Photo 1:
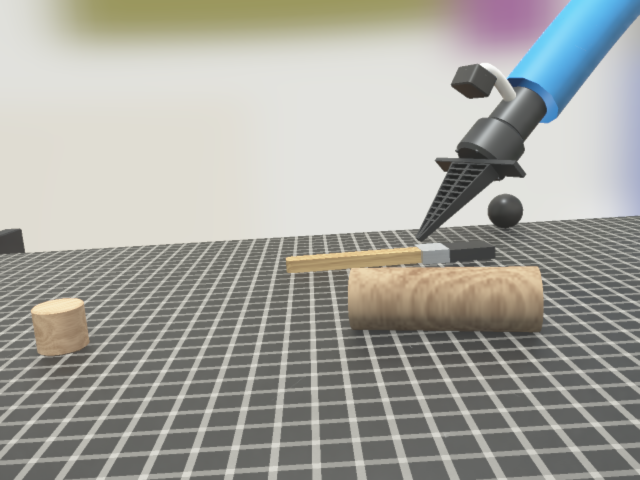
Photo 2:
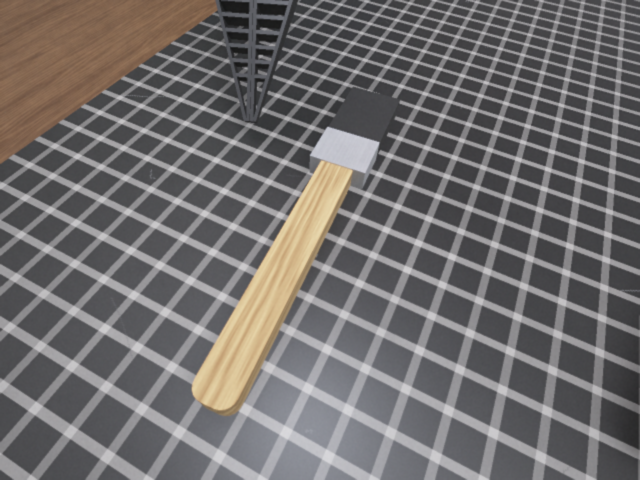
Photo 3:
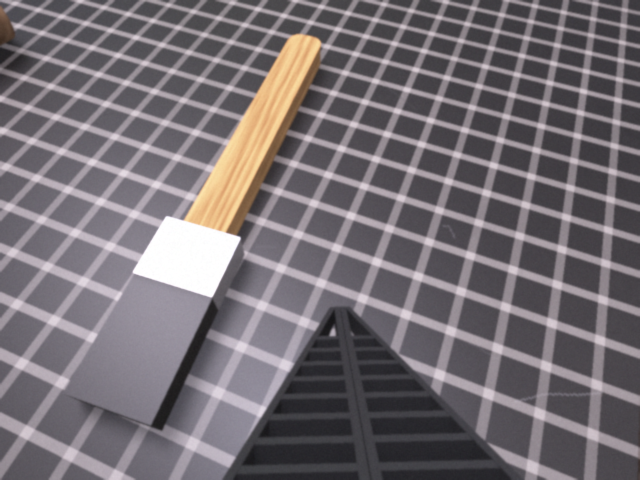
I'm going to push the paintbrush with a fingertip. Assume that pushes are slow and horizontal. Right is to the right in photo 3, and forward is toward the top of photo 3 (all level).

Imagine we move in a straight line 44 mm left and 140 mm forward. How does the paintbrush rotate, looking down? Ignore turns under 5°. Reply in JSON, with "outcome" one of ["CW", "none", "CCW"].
{"outcome": "CCW"}
